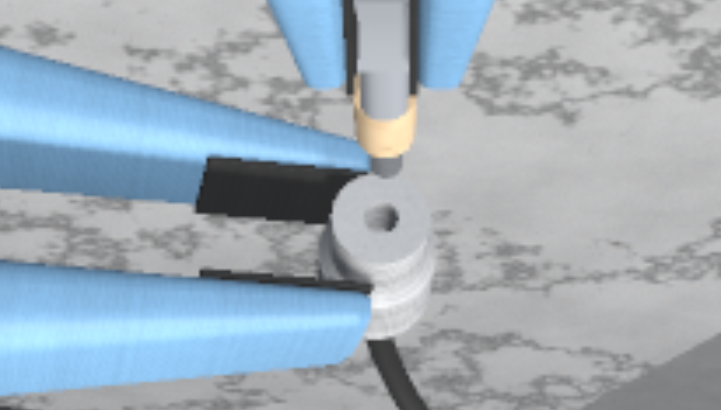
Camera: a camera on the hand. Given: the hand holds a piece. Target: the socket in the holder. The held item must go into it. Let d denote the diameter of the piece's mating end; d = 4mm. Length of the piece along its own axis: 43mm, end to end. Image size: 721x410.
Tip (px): (386, 164)
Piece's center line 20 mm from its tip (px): (384, 81)
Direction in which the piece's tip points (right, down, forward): [0.01, 0.50, 0.87]
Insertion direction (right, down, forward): [-0.05, 0.48, 0.88]
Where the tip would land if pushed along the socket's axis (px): (383, 190)
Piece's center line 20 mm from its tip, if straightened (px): (394, 86)
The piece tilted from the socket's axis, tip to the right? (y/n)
Yes
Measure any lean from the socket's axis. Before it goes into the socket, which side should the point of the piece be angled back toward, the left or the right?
It should be angled back toward the left.
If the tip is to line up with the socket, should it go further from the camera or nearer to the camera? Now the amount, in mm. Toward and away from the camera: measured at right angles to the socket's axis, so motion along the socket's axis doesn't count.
Nearer, 3.7 mm
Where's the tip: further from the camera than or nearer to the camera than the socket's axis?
Further
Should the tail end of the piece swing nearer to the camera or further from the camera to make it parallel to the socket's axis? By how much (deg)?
Nearer, 1 degree
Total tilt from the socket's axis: 3 degrees
